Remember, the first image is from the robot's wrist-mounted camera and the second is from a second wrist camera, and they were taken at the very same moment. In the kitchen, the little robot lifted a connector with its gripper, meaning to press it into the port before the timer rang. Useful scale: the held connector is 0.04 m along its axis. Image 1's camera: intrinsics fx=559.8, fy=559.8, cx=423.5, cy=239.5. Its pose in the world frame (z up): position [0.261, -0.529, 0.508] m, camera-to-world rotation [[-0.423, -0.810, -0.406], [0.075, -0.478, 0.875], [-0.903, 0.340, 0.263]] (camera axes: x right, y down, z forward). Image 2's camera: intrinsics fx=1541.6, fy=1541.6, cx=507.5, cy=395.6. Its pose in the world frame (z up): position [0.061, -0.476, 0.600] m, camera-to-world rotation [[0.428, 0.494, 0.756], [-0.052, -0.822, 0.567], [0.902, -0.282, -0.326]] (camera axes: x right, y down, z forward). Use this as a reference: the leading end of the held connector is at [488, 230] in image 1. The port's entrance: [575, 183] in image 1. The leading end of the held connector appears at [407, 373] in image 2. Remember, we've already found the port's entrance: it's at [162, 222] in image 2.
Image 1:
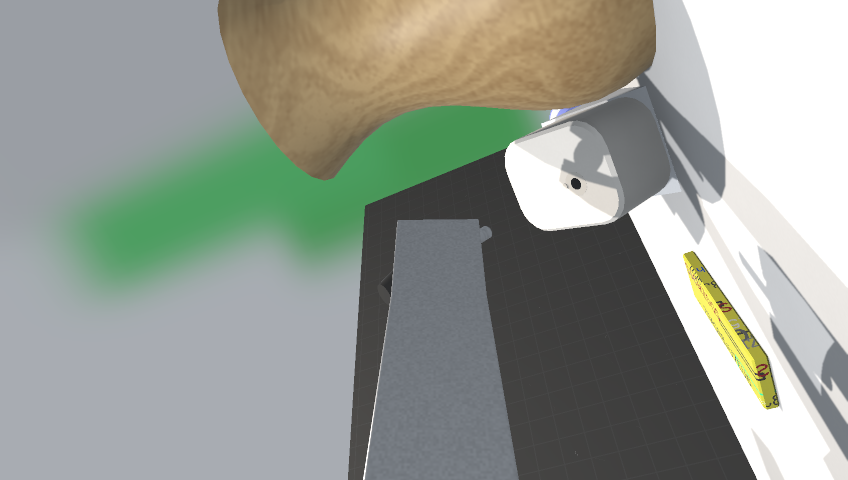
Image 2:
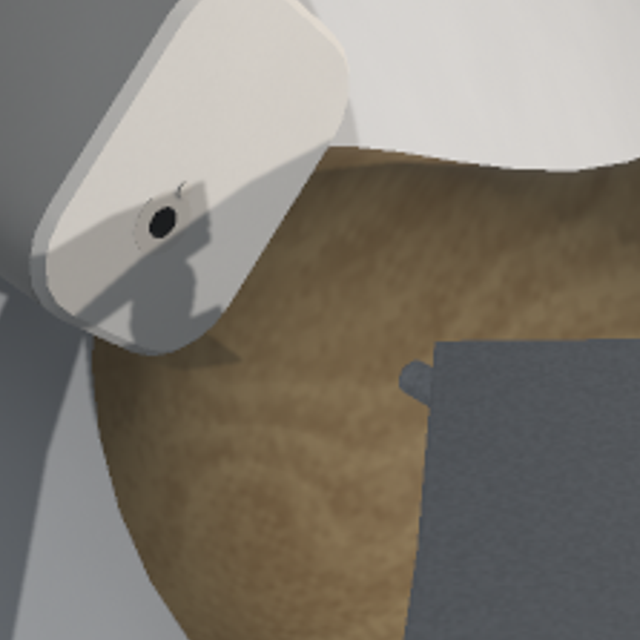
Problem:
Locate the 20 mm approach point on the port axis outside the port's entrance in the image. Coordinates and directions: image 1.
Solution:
[537, 205]
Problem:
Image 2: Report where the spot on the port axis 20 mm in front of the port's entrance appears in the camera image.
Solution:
[271, 292]
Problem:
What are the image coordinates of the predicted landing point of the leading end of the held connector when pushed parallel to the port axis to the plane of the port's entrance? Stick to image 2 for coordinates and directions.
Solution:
[168, 220]
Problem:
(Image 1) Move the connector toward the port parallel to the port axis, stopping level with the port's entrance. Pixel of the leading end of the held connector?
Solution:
[574, 182]
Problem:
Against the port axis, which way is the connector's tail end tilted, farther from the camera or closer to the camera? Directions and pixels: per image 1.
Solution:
Farther
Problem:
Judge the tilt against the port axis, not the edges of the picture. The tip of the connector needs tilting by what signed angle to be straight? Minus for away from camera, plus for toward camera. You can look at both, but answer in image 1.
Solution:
-2°
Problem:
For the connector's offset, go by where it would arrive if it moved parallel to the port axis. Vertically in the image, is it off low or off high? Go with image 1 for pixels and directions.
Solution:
High
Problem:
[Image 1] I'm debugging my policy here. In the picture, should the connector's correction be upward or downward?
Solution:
Downward
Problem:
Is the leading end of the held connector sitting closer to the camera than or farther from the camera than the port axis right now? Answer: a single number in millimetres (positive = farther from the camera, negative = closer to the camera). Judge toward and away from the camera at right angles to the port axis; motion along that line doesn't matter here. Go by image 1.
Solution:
0.4
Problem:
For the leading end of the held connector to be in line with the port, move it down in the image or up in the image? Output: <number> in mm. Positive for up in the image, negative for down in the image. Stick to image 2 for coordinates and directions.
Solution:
-0.6
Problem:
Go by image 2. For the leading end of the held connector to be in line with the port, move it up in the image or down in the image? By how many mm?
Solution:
Down, 0.6 mm
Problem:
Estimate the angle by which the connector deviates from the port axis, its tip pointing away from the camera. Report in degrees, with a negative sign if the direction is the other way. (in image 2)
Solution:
2
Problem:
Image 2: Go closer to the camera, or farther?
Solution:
Closer.
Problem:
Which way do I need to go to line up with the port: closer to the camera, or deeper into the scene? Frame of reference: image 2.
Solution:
Closer to the camera.
